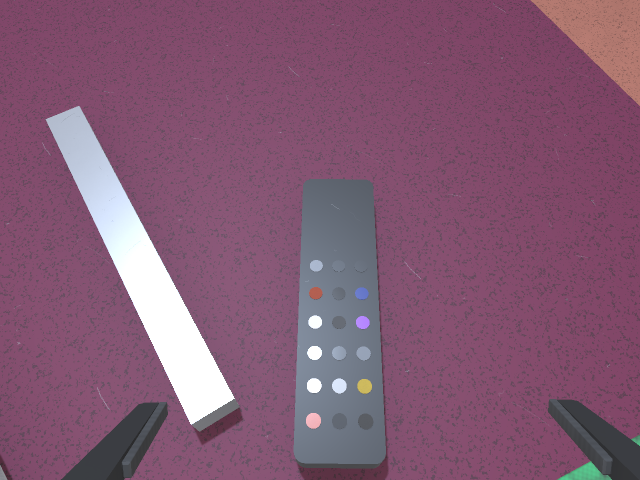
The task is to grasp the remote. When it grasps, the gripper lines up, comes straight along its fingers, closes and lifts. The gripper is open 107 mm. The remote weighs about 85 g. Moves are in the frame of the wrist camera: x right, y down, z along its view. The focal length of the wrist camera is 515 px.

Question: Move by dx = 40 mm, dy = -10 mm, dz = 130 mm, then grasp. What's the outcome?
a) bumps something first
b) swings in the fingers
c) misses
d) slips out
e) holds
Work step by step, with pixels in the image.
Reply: Open fingertips: (314, 310) and (514, 309)
Their height above the table: 7 mm
Way in: a finger hits the remote at (312, 321).
Answer: a
